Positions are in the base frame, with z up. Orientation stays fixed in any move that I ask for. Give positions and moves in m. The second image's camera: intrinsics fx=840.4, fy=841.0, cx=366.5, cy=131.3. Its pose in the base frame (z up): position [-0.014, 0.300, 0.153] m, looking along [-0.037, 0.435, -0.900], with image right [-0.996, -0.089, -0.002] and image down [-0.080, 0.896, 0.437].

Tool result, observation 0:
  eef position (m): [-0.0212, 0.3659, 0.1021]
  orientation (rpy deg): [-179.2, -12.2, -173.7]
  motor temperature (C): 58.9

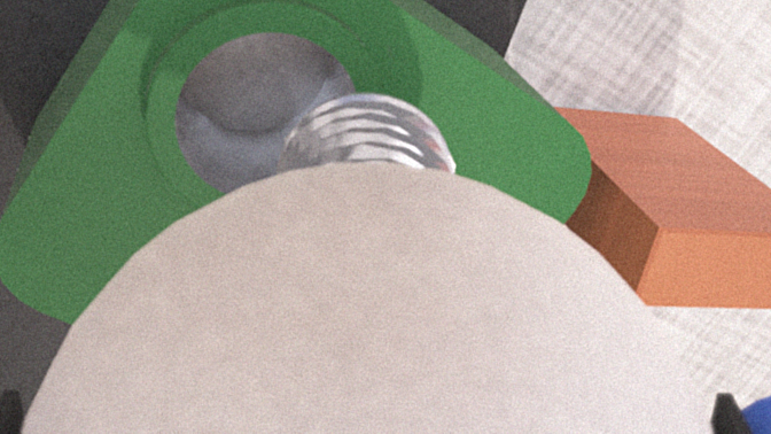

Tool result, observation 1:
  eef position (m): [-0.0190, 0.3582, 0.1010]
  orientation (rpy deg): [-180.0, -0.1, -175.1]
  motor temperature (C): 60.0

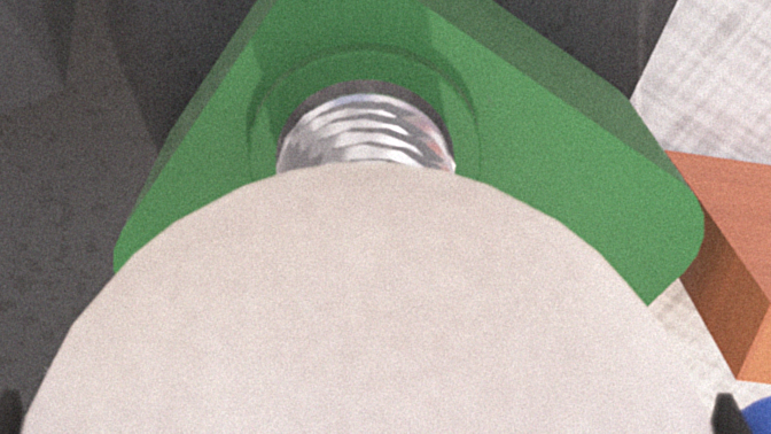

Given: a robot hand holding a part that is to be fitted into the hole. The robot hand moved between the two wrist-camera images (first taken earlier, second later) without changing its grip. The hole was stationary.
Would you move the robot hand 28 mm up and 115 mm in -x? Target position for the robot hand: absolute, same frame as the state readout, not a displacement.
[-0.1340, 0.3582, 0.1290]
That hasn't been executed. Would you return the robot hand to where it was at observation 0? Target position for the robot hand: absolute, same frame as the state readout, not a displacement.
[-0.0212, 0.3659, 0.1021]
